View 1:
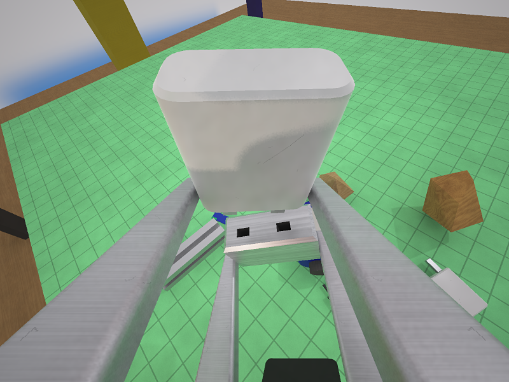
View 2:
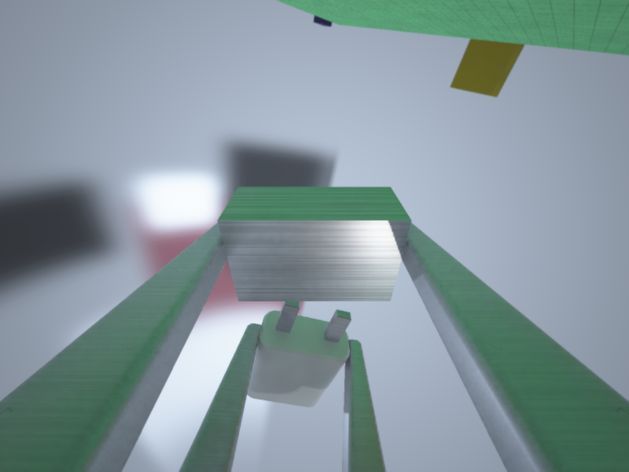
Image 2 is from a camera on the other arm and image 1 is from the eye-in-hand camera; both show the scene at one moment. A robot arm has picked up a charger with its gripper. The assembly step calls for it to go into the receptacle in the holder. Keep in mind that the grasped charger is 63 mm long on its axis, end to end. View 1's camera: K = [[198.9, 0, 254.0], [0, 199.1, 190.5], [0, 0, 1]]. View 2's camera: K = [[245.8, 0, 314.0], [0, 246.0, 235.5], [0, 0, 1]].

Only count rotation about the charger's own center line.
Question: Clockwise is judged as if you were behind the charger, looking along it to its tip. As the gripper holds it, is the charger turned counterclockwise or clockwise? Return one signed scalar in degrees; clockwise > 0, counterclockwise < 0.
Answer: -2.7

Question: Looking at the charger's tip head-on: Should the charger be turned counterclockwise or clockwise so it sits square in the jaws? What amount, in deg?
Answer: counterclockwise, 2.7 degrees

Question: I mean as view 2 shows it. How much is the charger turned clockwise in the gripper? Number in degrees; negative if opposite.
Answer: 2.7
